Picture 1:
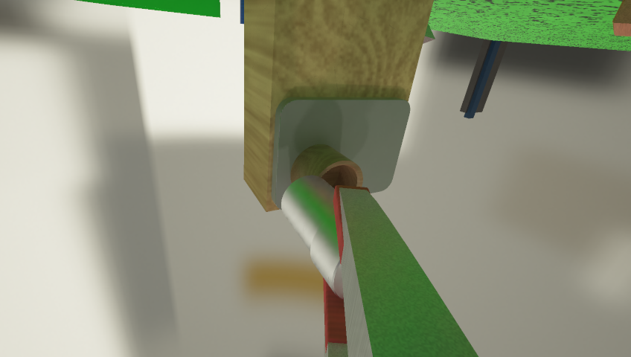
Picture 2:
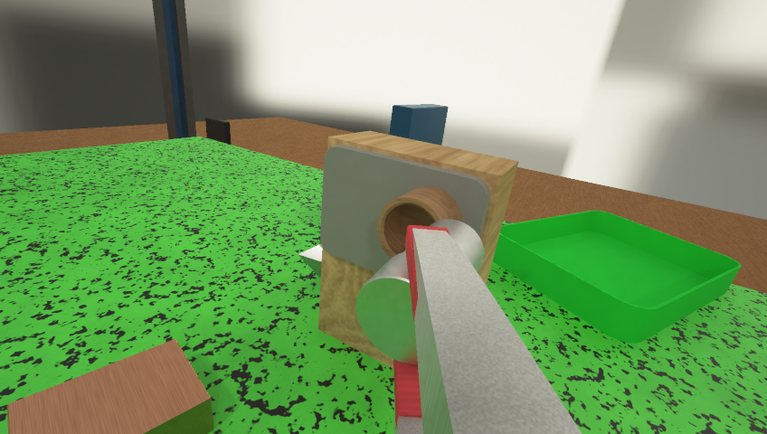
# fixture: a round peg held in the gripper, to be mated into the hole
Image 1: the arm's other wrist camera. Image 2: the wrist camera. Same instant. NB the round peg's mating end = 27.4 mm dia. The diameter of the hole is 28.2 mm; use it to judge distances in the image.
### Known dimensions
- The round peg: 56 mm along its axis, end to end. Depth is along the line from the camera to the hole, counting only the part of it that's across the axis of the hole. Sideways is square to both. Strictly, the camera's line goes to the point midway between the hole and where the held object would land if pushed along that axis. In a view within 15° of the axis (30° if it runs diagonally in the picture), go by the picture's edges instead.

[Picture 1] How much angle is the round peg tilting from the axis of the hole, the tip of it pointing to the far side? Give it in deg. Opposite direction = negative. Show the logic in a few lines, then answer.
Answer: Tip at (304, 197)
30 mm back along its center line: (333, 229)
If it were straight, that would be at (336, 231)
The difference has a component of 2.8 px to the near side
At about 1.47 px/mm, that's 2.8 / 1.47 = 1.9 mm
Its back end leans asin(1.9 / 30) = 4° that way, so its tip points to the far side
Answer: 4

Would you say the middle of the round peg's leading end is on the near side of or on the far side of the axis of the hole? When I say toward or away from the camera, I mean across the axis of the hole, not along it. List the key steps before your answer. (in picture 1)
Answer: Picture 1: tip at (304, 197), hole at (337, 189)
Picture 2: tip at (452, 247), hole at (409, 234)
Let g be the gap along the axis, d the offset away from picture 1's camera, and s the offset downward in picture 1
s ≈ 15.6 mm
In picture 1 it looks -10.1 mm out along the axis: 0.72 g + 0.7 d - 0.05 s = -10.1
In picture 2 it looks 15.7 mm across the axis (down is positive): -1.0 d + 0.09 s = 15.7
Solving: g = 1.0 mm, d = -14.3 mm
Answer: near side

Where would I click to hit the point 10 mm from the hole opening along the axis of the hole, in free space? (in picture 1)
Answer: (348, 198)

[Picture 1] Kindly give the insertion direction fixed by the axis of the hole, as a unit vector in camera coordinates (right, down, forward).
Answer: [-0.49, -0.44, 0.75]

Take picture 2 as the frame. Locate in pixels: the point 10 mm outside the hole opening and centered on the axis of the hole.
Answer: (399, 241)

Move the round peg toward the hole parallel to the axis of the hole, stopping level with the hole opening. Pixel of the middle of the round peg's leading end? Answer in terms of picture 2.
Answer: (453, 246)

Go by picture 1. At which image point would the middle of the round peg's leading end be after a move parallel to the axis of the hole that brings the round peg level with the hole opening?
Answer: (303, 197)

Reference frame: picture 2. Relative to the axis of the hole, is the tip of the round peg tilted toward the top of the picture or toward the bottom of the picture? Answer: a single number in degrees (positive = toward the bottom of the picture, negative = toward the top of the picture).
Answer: -4

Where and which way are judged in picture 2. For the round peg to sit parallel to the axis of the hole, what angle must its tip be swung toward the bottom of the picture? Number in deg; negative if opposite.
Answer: 4
